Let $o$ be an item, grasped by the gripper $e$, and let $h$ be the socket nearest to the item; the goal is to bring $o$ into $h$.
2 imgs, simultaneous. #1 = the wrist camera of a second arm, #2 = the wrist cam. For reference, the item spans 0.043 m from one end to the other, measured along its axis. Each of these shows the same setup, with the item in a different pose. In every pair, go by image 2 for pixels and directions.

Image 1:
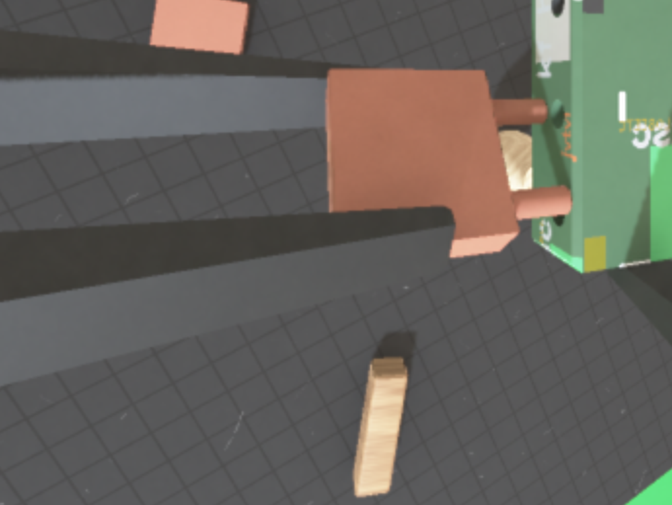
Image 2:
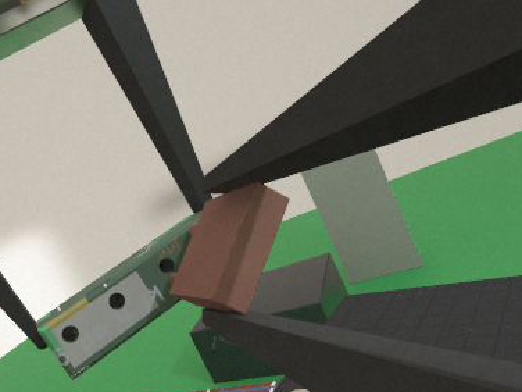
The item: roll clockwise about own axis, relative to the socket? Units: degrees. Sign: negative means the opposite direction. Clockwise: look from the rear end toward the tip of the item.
-32.6
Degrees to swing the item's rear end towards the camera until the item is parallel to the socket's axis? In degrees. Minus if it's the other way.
0.0

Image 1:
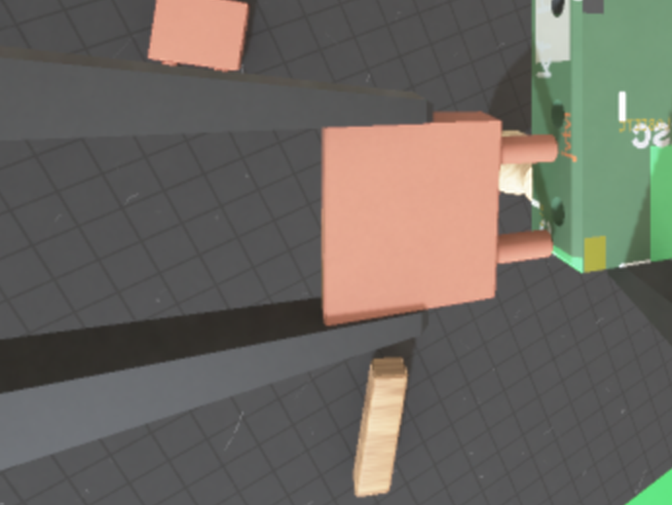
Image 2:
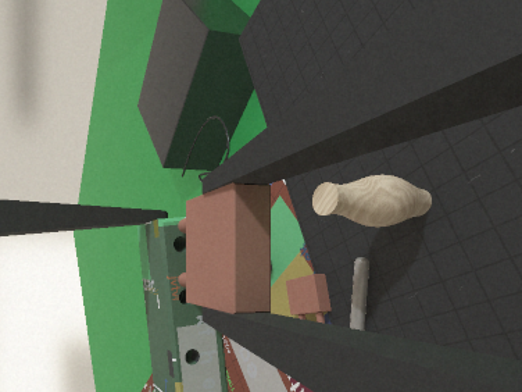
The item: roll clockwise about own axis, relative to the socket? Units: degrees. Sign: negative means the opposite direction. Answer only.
6.1
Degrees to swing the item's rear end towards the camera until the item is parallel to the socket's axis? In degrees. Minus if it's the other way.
-0.3

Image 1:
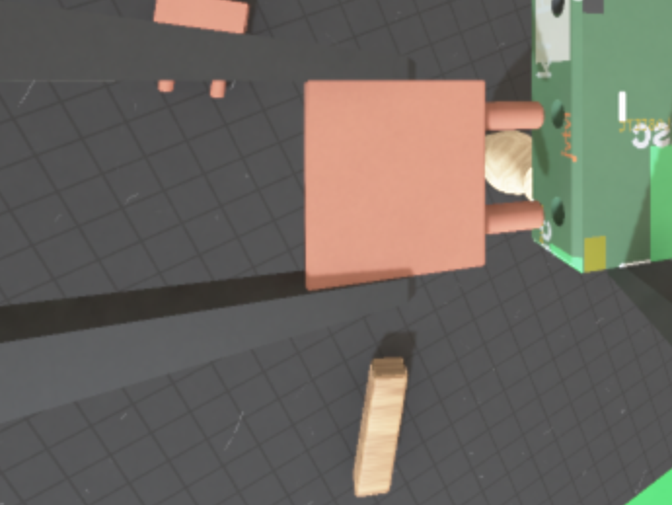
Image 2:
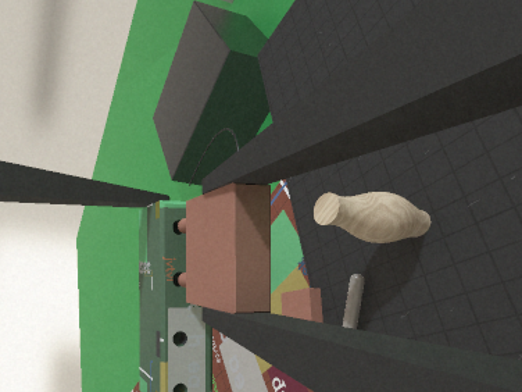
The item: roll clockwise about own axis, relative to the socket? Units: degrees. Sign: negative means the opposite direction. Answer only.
0.0
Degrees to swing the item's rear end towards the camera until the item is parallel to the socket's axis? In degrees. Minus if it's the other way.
0.0
